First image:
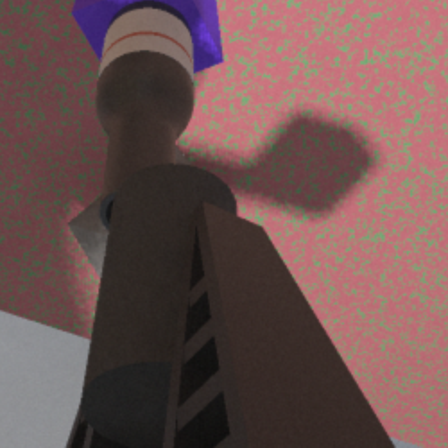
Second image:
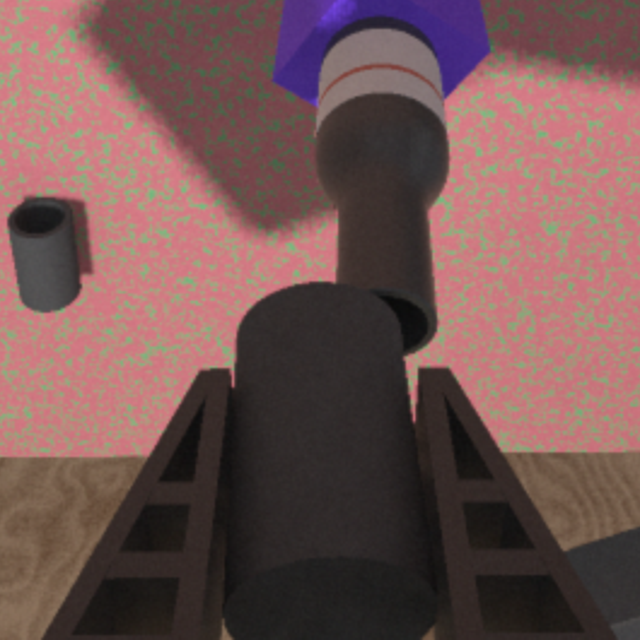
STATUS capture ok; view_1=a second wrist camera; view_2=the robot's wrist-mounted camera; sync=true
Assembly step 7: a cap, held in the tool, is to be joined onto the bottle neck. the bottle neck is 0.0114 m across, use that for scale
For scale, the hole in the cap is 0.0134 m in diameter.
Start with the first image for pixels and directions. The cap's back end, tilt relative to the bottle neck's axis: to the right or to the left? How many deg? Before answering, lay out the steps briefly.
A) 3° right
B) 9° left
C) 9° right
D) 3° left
Leading end at (175, 207)
20 mm back along its center line: (167, 339)
If it were straight, that would be at (175, 332)
The difference has a component of 7.9 px to the left
At about 8.71 px/mm, that's 7.9 / 8.71 = 0.9 mm
Its back end leans asin(0.9 / 20) = 3° that way, so its leading end points to the right
Answer: D
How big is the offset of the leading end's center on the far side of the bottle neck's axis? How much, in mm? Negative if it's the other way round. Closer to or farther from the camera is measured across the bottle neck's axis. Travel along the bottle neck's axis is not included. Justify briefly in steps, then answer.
The first image: leading end at (175, 207), bottle neck at (137, 214)
The second image: leading end at (318, 337), bottle neck at (386, 325)
Let g be the gap along the axis, d the offset away from the first image's camera, and s the offset to the right in the first image
s ≈ 5.4 mm
In the first image it looks -1.2 mm out along the axis: 0.7 g + 0.72 d - 0.03 s = -1.2
In the second image it looks 1.2 mm out along the axis: 0.75 g - 0.29 d - 0.6 s = 1.2
Solving: g = 3.9 mm, d = -5.2 mm
Answer: -5.2
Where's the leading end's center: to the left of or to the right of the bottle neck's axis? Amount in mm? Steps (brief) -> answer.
Leading end at (175, 207), bottle neck at (137, 214)
Gap along the axis ≈ 3.9 mm
Pushed straight on, it lands at (175, 188)
Its miss has a component of 37.0 px to the right
Scale that way ≈ 6.81 px/mm
Offset = 37.0 / 6.81 = 5.4 mm
Answer: 5.4 mm right
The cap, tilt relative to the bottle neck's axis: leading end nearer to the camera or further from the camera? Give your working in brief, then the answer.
Leading end at (175, 207)
20 mm back along its center line: (167, 339)
If it were straight, that would be at (175, 332)
The difference has a component of 7.4 px further from the camera
At about 5.8 px/mm, that's 7.4 / 5.8 = 1.3 mm
Its back end leans asin(1.3 / 20) = 4° that way, so its leading end points nearer to the camera
Answer: Nearer
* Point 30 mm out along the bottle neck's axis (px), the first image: (124, 412)
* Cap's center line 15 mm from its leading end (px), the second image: (324, 466)
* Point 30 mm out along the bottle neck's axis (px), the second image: (392, 606)
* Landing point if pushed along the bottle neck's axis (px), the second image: (320, 309)
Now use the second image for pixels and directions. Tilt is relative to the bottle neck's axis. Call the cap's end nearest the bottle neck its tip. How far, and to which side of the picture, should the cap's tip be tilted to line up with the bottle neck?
4° to the right
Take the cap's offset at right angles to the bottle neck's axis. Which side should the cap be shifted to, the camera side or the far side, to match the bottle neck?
The far side, 2.3 mm.
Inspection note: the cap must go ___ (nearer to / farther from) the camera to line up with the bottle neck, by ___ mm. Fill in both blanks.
Farther from, 2.3 mm
